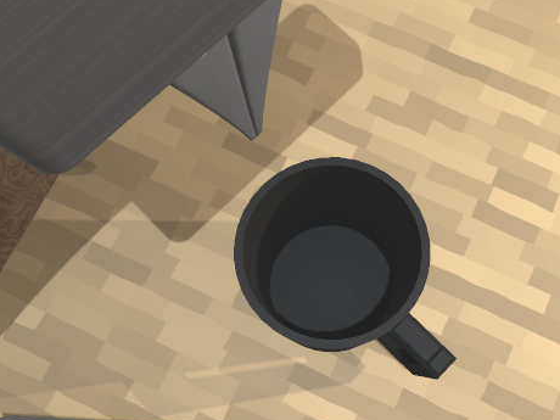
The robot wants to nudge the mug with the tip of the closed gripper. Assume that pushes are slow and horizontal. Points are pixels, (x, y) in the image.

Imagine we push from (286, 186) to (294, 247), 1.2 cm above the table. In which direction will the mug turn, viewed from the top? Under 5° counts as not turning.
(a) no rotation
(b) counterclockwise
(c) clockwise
b
